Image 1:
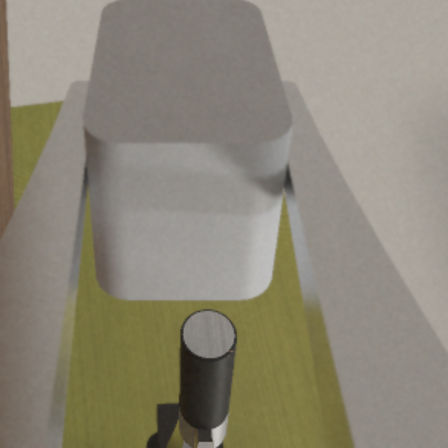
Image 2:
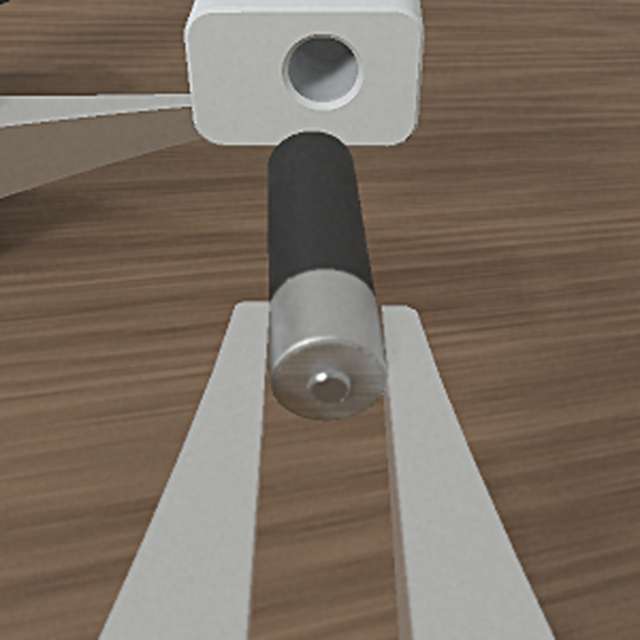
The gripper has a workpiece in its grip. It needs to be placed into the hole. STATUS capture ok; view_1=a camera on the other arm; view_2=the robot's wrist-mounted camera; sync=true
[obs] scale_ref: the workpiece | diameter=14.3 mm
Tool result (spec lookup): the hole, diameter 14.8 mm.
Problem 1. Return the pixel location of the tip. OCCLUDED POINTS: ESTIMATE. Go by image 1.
[208, 333]
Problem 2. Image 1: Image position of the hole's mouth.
[189, 191]
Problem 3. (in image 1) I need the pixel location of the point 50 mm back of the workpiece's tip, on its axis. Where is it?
[202, 425]
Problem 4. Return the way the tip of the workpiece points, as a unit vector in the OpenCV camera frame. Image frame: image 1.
[-0.01, -0.79, -0.61]
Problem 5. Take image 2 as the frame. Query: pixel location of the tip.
[310, 168]
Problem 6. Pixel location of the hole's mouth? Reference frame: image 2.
[322, 73]
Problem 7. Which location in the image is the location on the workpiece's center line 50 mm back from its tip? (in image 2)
[329, 382]
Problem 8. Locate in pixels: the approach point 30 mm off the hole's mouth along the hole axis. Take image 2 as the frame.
[317, 145]
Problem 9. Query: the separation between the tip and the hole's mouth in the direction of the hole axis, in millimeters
47 mm
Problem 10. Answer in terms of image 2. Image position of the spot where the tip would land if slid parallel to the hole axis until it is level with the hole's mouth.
[320, 46]
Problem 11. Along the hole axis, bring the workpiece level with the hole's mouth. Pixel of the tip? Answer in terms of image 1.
[217, 192]
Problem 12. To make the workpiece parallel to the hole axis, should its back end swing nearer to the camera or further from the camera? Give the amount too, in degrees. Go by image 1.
nearer, 5.0°
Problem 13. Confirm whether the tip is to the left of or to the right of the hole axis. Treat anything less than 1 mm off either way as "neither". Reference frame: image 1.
right
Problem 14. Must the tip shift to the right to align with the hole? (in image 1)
no
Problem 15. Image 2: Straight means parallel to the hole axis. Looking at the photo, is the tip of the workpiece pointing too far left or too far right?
It's pointing too far left.
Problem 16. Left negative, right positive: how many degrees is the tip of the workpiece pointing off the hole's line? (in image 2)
-4.9°
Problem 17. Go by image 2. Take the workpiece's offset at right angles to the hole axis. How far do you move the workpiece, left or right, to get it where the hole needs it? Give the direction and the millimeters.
1 mm right
